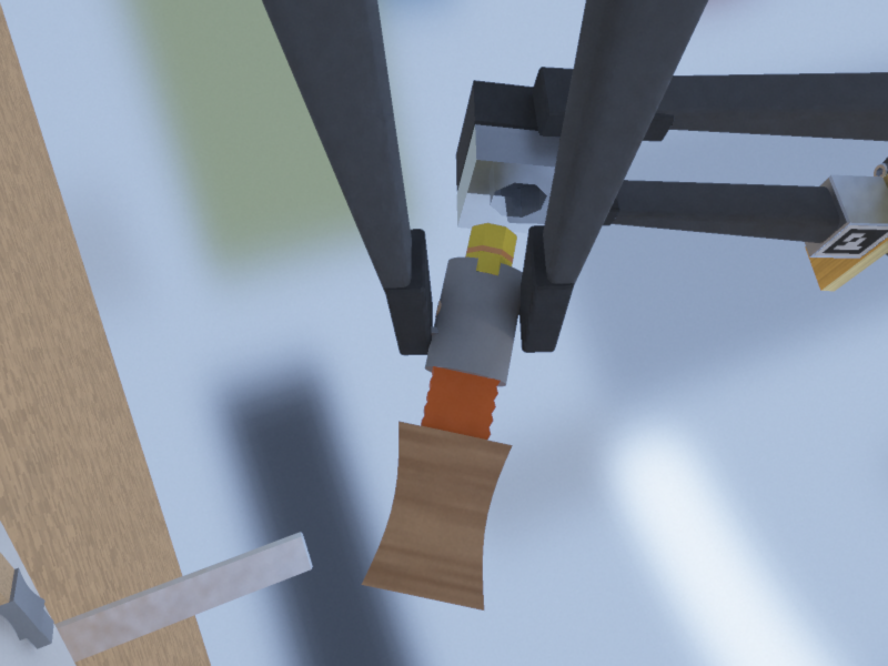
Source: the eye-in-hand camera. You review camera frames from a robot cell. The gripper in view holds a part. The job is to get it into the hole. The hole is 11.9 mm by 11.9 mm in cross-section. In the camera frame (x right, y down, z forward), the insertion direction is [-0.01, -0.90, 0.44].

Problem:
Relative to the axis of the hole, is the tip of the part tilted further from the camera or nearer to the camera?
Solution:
Nearer
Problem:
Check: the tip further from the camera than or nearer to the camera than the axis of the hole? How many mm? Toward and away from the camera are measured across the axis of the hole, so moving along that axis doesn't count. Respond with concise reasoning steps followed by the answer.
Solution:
Tip at [493, 234], hole at [518, 200]
Gap along the axis ≈ 7.3 mm
Pushed straight in, it lands at [492, 207]
Its miss has a component of 4.9 px further from the camera
Scale that way ≈ 2.72 px/mm
Offset = 4.9 / 2.72 = 1.8 mm
Answer: 1.8 mm further
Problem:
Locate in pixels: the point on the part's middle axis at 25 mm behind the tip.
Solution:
[472, 339]
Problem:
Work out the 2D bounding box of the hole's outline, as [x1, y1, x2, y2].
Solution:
[491, 183, 546, 217]
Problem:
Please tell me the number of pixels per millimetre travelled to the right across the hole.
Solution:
4.5
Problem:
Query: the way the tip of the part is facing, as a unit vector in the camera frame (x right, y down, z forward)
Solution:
[0.20, -0.94, 0.29]
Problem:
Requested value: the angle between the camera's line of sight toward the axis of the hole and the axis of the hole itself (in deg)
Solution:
52
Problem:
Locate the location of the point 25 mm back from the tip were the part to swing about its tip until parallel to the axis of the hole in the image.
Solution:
[498, 334]
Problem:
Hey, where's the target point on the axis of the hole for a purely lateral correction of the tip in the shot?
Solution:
[520, 227]
